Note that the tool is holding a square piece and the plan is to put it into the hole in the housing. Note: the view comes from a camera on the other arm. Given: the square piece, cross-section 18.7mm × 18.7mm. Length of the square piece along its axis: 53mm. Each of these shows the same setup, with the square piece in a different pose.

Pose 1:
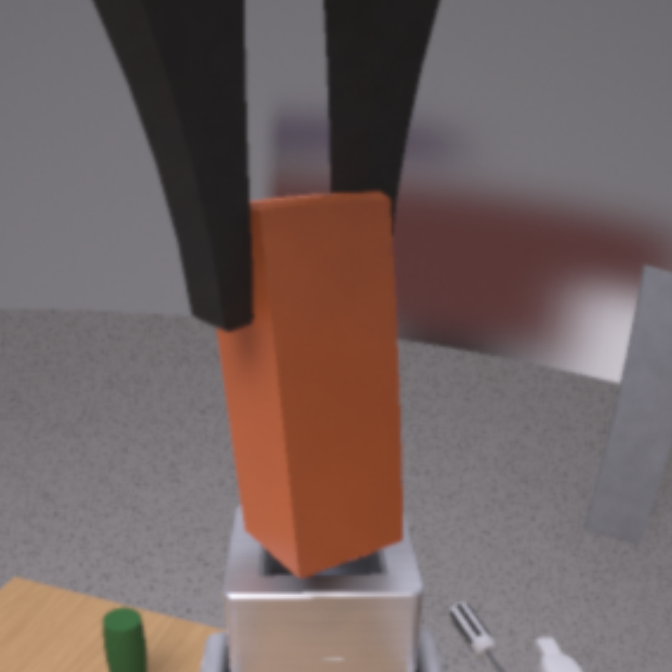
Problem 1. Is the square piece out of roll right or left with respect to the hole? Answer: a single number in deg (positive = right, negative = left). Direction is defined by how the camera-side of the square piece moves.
29
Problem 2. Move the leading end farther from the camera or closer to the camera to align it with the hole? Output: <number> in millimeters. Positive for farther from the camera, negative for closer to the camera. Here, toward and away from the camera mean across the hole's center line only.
6
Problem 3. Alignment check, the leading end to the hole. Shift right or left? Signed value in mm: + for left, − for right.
0
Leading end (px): (322, 539)
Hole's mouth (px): (321, 541)
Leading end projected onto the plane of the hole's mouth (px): (322, 559)

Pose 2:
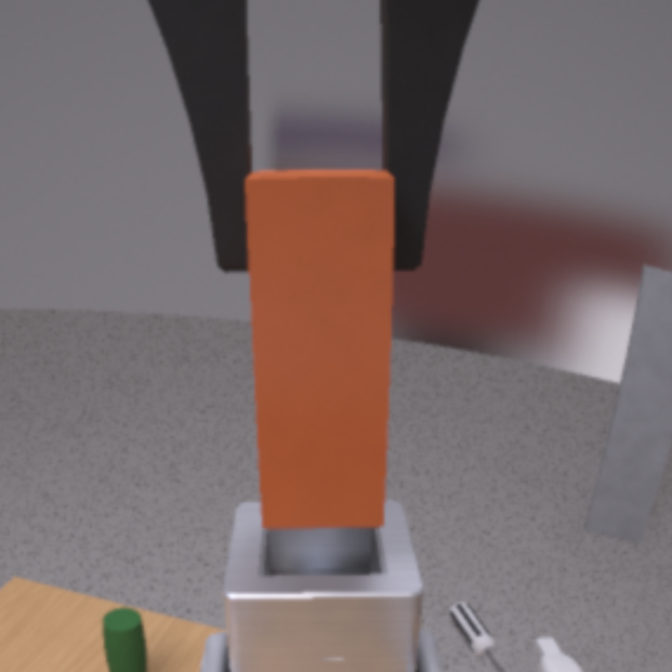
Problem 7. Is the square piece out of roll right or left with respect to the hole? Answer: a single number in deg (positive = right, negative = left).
0
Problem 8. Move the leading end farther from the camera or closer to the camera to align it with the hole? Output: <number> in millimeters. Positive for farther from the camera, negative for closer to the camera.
0
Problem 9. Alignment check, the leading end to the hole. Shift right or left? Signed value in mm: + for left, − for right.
0
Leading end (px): (321, 503)
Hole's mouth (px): (321, 541)
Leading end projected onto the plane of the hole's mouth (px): (321, 541)

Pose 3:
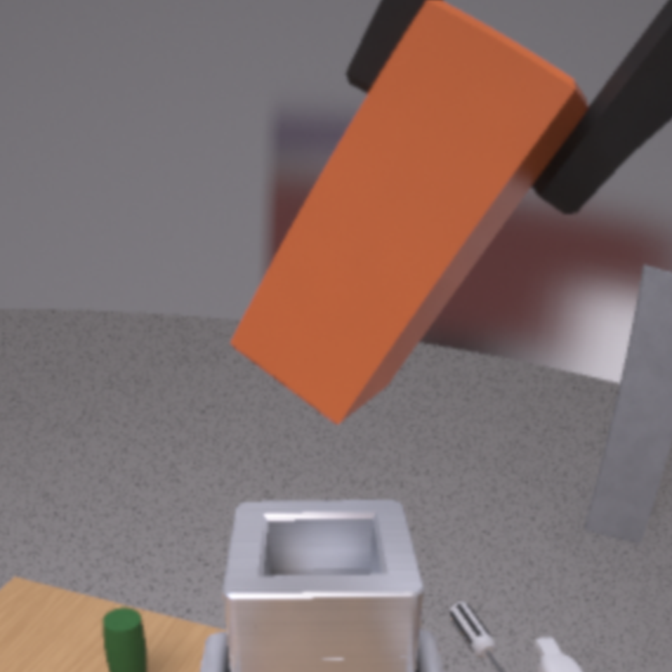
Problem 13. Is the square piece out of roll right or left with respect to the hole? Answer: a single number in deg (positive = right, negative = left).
-26
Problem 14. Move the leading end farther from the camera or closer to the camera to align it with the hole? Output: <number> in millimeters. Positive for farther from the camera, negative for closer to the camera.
4
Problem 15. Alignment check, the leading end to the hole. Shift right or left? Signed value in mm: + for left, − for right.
-1
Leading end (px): (310, 369)
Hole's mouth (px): (321, 541)
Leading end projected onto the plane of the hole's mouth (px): (313, 555)

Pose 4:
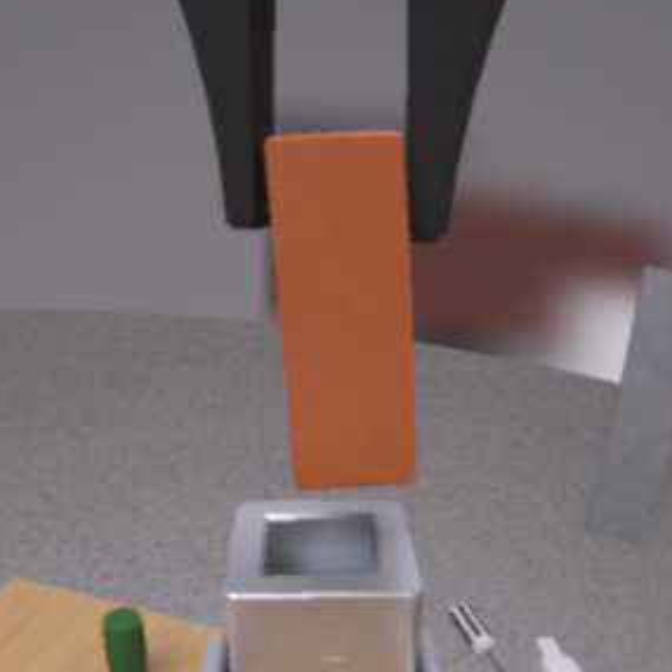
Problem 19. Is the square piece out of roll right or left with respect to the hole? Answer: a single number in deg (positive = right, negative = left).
0
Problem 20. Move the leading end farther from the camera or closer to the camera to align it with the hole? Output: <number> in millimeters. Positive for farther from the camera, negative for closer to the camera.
-3
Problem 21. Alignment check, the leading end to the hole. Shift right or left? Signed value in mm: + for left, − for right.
5
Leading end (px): (351, 469)
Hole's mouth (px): (321, 541)
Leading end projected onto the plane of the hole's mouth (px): (350, 534)

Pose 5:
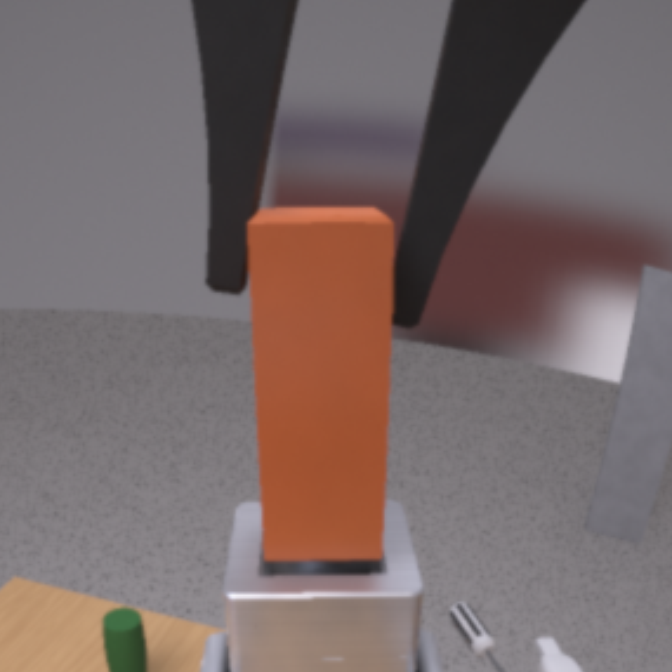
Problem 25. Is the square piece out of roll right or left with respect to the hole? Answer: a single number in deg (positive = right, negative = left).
0
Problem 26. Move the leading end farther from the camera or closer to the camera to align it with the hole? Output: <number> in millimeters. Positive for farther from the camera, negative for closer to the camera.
0
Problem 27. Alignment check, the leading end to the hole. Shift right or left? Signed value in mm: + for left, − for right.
0
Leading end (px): (321, 534)
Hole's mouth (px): (321, 541)
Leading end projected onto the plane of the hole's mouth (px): (321, 541)

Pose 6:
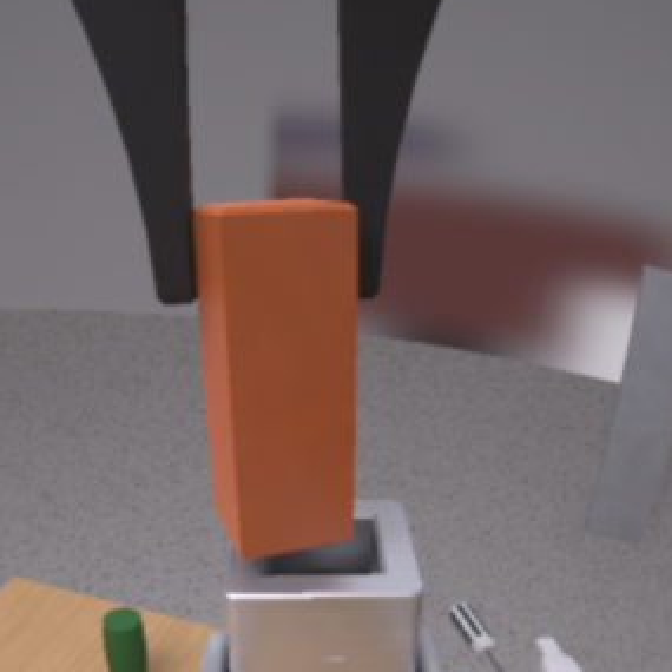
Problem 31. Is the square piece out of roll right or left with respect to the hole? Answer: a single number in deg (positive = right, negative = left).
19
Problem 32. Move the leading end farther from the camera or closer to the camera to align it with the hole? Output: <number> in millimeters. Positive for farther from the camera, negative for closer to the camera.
-1
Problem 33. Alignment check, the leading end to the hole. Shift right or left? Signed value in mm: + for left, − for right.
-7
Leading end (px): (281, 527)
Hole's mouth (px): (321, 541)
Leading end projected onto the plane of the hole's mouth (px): (281, 541)
